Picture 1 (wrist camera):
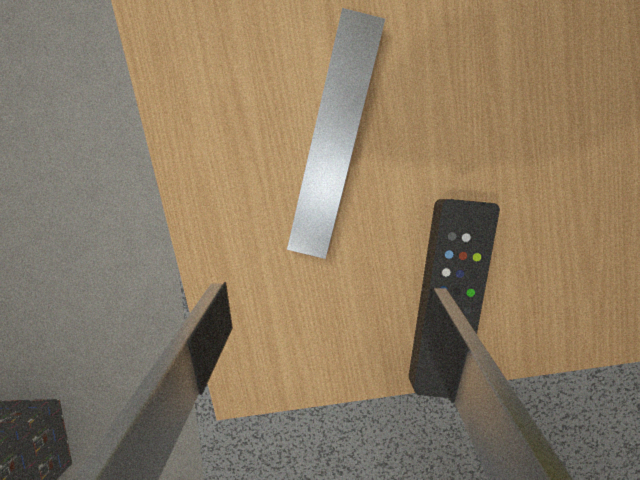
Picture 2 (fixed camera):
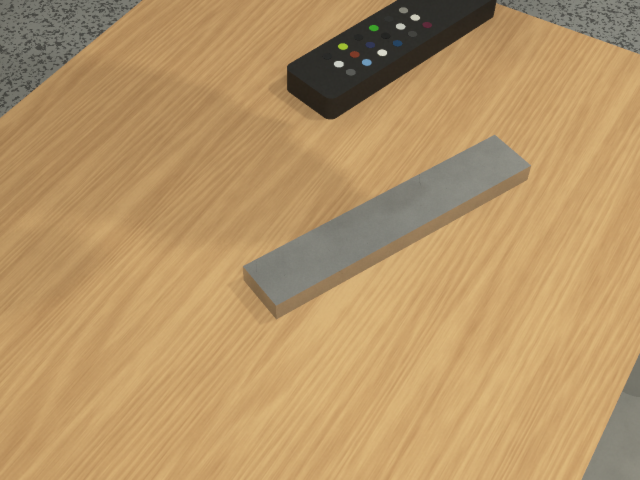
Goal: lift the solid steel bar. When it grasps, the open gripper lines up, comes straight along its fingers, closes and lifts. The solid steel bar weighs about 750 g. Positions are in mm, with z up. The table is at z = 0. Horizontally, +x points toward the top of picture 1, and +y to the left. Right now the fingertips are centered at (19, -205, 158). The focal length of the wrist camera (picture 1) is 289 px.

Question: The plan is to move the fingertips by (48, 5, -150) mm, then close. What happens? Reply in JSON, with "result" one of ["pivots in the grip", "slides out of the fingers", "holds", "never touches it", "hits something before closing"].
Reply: {"result": "pivots in the grip"}
